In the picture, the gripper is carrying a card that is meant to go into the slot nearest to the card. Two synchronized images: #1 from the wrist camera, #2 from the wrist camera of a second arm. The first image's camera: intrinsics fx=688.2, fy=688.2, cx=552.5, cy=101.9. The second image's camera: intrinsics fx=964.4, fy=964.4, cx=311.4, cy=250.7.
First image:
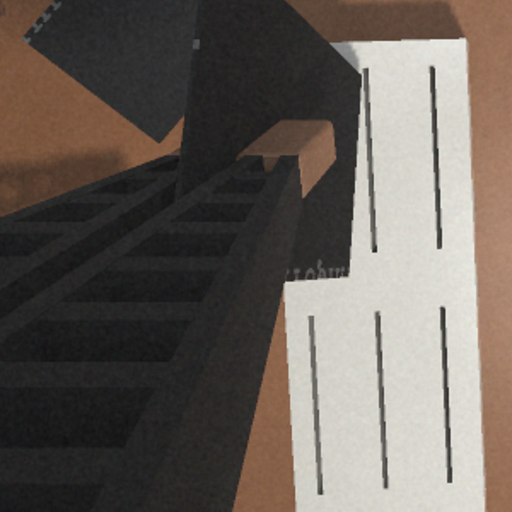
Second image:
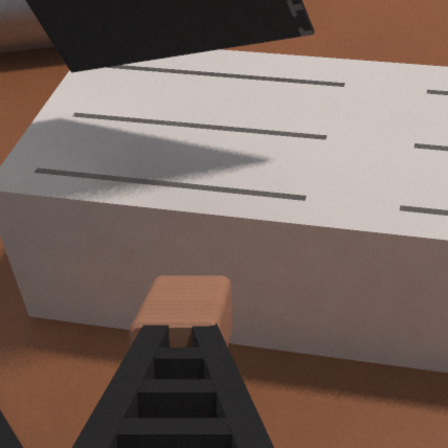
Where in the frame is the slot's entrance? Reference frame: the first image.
(370, 160)

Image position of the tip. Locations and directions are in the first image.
(354, 173)

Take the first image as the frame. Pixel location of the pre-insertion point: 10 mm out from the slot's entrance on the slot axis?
(364, 165)

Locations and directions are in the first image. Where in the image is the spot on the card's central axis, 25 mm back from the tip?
(324, 159)

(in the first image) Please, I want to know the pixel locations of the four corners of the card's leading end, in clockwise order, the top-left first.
(358, 80), (362, 80), (349, 271), (346, 271)

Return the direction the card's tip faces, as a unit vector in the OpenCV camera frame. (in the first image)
[0.00, 0.23, 0.97]

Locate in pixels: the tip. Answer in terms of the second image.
(186, 54)

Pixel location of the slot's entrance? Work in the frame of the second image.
(196, 125)

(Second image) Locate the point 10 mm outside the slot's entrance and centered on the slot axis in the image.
(190, 84)

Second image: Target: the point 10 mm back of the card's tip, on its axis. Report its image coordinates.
(163, 10)

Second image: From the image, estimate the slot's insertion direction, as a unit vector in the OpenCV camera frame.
[0.05, 0.73, 0.68]

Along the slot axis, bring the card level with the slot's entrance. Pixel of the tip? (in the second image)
(198, 129)

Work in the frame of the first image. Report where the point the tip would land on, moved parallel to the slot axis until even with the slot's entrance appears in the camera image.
(365, 163)

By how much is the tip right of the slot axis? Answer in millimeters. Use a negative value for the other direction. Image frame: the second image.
0.2

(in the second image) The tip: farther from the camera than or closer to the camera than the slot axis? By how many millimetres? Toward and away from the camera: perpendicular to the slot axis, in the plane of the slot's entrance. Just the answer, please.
1.5 mm closer

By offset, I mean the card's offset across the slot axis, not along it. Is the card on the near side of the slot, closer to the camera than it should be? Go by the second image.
Yes

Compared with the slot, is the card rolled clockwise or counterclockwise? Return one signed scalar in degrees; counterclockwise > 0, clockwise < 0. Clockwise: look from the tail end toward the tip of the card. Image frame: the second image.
-2.8

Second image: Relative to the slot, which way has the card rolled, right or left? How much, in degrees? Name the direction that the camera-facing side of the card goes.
2.8 degrees left

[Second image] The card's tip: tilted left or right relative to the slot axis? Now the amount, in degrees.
16.9 degrees right
